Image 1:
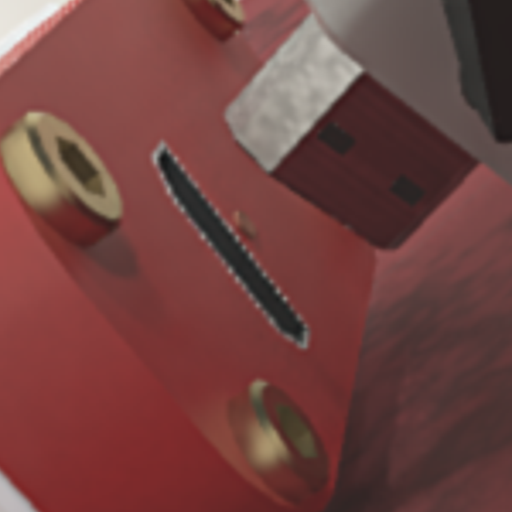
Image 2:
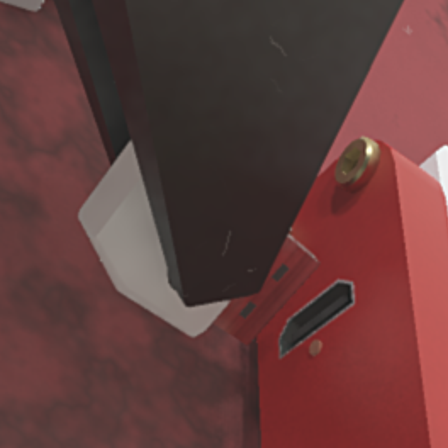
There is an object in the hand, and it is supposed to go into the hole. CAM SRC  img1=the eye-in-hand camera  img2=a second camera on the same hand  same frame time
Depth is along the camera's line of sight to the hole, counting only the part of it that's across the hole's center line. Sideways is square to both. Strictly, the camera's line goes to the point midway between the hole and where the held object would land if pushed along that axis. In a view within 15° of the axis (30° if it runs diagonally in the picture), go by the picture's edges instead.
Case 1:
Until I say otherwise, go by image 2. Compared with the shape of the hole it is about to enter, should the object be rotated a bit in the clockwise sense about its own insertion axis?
Yes
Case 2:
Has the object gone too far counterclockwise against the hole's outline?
Yes
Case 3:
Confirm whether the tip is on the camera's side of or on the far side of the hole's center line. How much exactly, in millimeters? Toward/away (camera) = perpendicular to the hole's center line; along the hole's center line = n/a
0 mm
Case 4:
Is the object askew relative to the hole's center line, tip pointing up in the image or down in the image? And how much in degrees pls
down, 7.7°
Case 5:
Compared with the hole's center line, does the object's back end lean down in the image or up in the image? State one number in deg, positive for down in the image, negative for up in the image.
-7.7
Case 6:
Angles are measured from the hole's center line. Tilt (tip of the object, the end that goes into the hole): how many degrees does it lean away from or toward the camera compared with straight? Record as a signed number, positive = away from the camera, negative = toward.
8.9°
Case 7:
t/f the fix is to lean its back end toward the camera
false
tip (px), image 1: (315, 195)
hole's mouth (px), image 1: (232, 252)
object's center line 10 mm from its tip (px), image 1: (425, 76)
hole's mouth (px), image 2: (314, 316)
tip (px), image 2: (277, 297)
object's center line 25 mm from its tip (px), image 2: (138, 193)
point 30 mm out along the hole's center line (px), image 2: (123, 220)
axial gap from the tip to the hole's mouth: 7 mm
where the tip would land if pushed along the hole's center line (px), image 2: (314, 316)
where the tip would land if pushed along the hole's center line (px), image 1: (232, 252)
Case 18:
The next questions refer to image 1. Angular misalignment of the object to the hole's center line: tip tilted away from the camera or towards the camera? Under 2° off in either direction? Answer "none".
none
